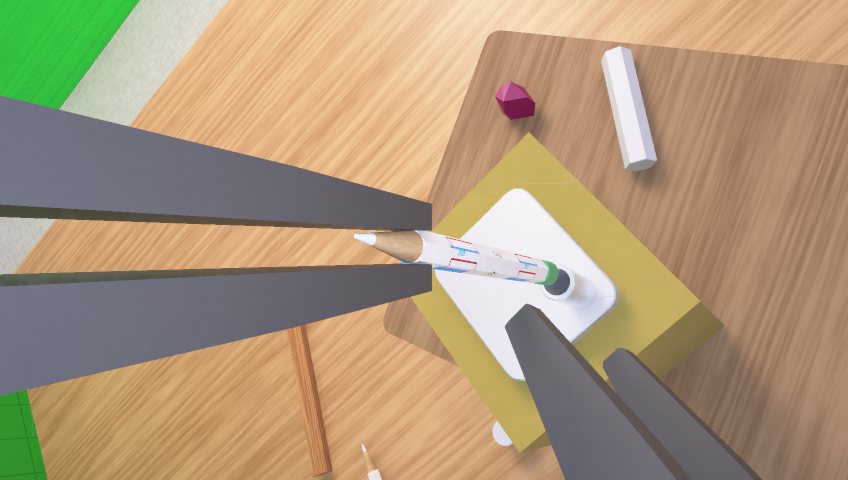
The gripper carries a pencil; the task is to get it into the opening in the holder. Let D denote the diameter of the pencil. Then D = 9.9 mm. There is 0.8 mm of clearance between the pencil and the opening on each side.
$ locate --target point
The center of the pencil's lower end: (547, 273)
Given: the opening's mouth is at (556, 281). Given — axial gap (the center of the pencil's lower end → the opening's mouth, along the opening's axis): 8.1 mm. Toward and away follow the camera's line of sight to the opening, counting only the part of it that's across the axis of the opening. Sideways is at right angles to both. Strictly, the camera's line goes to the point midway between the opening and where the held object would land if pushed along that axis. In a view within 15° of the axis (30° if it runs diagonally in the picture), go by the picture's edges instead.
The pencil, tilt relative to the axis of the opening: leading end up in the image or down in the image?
up
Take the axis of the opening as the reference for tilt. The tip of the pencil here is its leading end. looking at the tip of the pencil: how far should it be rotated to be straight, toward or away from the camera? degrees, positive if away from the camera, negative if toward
-2.6°
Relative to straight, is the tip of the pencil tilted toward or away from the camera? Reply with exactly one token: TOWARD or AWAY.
AWAY
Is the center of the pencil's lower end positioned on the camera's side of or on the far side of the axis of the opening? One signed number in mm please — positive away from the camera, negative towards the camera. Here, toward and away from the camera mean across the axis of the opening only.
2
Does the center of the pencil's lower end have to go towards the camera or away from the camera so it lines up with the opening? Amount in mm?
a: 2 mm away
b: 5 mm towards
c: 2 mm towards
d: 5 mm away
c
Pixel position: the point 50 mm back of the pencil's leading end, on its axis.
(499, 264)
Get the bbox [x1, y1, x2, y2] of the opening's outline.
[543, 268, 570, 295]
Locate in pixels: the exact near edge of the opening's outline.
(568, 287)
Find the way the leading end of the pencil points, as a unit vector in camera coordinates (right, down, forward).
[0.50, 0.11, 0.86]
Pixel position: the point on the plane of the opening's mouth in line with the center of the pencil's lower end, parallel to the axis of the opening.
(554, 276)
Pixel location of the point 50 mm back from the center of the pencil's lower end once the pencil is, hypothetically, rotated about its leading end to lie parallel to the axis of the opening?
(498, 250)
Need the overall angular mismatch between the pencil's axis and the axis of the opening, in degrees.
5.5 degrees
